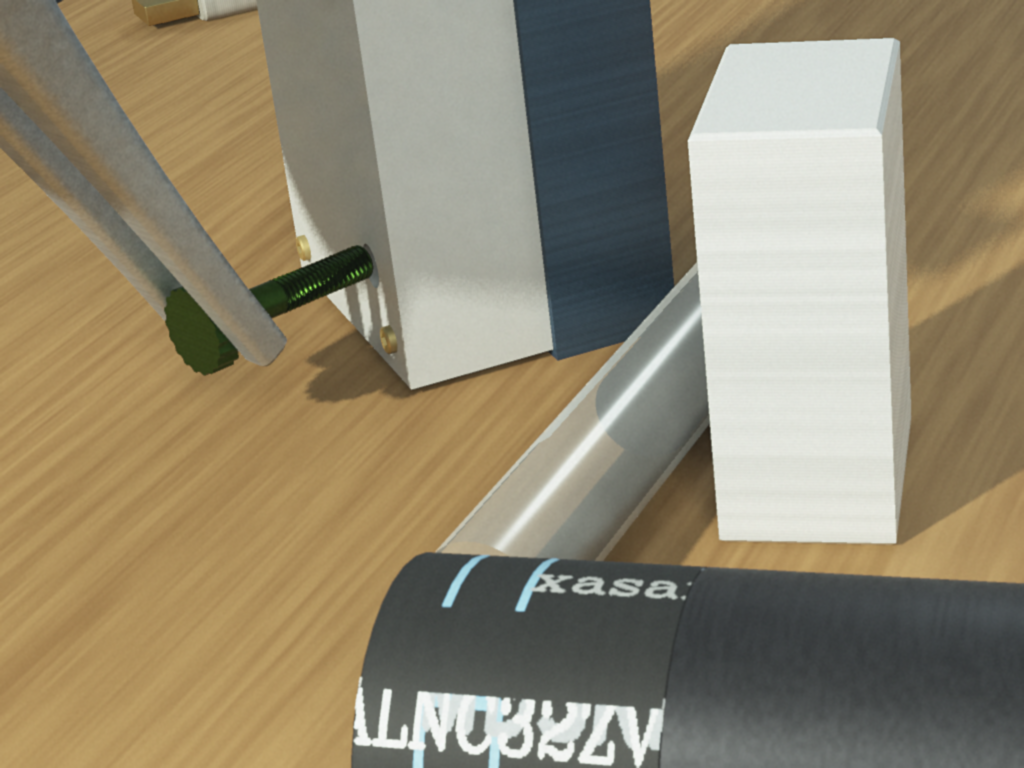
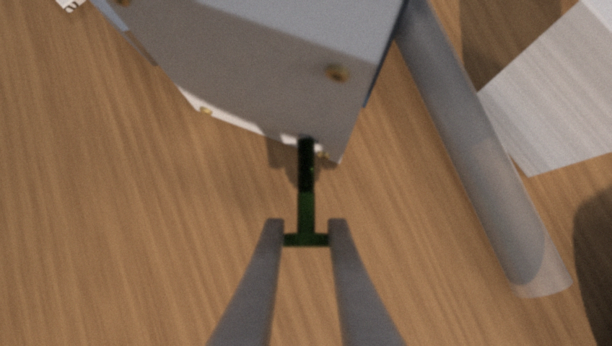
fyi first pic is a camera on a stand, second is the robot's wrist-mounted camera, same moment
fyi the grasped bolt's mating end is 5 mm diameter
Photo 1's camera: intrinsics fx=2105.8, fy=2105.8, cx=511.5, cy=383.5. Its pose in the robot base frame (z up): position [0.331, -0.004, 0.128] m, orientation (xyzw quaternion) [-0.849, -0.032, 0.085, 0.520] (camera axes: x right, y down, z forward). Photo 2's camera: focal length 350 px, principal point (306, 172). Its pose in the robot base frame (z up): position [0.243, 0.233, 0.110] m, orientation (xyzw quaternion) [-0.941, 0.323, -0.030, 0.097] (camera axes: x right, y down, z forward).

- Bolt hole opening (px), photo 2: (308, 138)
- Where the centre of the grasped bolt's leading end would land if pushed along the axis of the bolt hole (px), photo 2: (307, 137)
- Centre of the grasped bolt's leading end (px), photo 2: (306, 140)

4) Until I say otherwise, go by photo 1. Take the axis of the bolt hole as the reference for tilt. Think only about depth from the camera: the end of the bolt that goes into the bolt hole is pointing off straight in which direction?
Away from the camera

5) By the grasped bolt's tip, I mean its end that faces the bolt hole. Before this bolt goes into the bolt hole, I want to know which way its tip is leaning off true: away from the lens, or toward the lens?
Away from the lens

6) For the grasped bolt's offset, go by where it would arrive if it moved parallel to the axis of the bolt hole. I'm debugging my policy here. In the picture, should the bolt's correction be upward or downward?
Downward

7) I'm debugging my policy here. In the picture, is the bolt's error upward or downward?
Upward
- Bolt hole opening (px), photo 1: (370, 266)
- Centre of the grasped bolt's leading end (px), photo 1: (362, 261)
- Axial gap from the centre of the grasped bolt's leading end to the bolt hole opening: 1.0 mm
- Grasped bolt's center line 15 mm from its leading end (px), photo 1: (276, 297)
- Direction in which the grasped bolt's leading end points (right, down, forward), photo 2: [0.00, -0.97, 0.24]
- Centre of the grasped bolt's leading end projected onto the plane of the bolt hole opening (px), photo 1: (369, 259)
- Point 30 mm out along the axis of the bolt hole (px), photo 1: (160, 321)

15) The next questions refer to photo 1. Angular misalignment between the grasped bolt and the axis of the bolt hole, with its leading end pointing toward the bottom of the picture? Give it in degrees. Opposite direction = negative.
-6
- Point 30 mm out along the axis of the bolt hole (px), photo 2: (267, 240)
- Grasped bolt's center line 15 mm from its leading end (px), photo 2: (306, 193)

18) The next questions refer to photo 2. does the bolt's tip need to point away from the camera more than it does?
no

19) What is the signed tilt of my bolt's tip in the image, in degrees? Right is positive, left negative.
-21°

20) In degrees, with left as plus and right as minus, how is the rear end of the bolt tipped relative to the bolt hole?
-21°
